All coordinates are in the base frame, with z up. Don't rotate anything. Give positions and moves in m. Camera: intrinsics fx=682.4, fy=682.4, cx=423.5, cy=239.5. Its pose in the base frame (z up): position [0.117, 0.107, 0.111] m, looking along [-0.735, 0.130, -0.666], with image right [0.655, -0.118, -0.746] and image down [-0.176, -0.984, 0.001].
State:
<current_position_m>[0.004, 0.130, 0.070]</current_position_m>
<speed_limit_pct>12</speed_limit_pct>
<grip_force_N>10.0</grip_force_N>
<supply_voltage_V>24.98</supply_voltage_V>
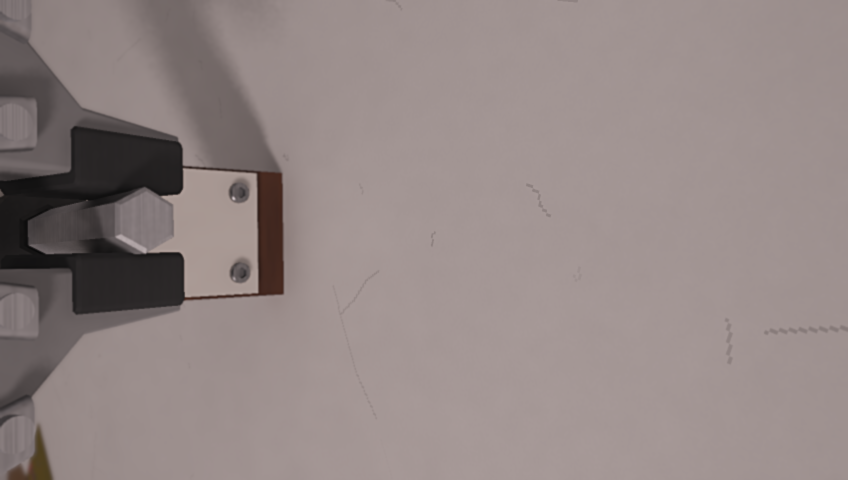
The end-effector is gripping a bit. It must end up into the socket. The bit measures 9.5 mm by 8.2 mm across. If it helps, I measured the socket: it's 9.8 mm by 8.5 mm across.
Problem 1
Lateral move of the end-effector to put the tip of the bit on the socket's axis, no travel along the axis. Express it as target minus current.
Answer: [0.000, 0.000, 0.000]
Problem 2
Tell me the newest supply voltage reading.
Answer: 24.98 V
